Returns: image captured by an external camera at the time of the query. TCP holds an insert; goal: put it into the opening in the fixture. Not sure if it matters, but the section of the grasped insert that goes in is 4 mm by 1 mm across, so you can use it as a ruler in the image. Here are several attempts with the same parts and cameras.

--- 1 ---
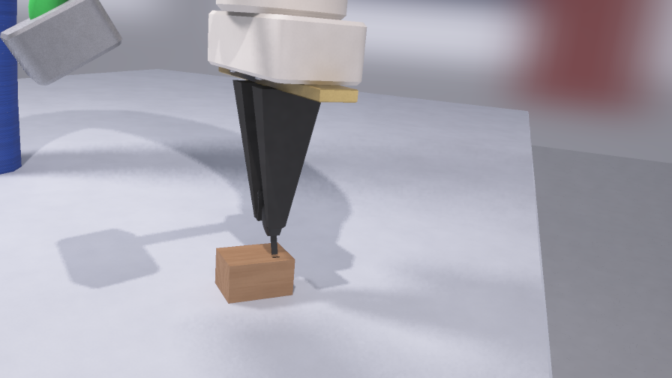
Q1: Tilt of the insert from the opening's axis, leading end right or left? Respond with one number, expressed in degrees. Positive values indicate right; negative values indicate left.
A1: +7
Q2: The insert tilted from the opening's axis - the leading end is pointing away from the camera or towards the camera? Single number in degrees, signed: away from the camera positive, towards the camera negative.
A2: -18
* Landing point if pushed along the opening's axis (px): x=274, y=257
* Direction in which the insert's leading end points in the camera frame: [0.07, 1.00, -0.03]
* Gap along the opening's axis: 2 mm

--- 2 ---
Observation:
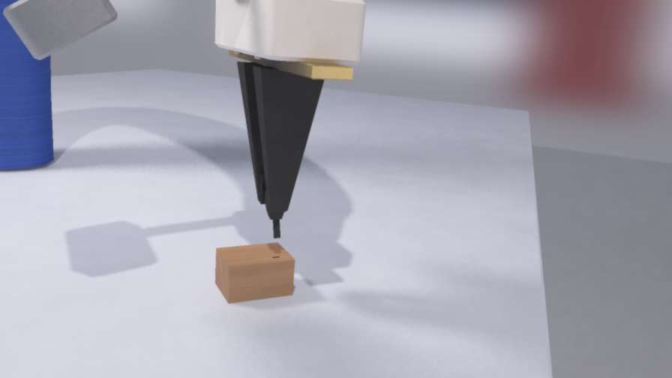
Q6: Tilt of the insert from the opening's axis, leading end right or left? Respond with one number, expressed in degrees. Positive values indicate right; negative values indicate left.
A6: +6
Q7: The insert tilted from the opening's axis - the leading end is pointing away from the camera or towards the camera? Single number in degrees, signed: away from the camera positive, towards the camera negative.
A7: -17
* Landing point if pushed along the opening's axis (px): x=276, y=257
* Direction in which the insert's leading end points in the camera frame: [0.05, 1.00, 0.00]
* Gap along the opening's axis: 12 mm

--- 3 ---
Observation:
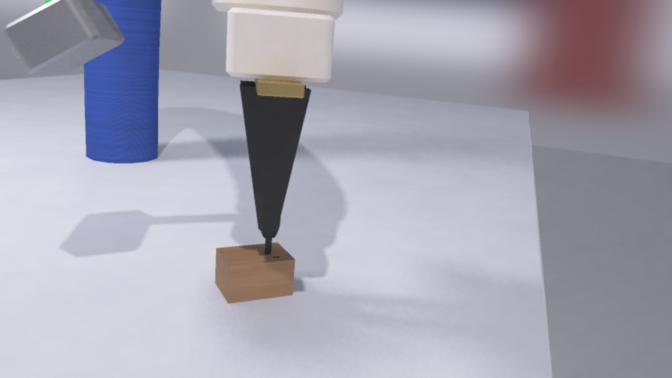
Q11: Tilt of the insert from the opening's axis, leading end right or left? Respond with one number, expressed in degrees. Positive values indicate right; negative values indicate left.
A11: 0
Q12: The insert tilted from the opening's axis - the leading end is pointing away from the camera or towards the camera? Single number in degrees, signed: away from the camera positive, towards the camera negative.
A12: +2
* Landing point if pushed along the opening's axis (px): x=267, y=255
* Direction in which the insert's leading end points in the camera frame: [-0.09, 0.95, 0.31]
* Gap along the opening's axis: 1 mm

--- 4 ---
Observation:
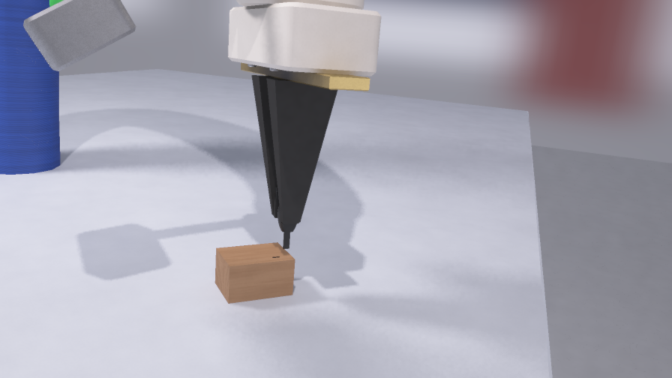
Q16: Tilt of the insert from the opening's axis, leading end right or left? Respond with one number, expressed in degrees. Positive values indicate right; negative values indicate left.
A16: 0
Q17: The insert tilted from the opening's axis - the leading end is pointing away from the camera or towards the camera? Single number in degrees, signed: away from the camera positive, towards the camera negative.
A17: -2
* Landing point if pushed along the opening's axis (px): x=285, y=256
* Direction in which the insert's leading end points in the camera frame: [-0.08, 0.97, 0.24]
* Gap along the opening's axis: 5 mm
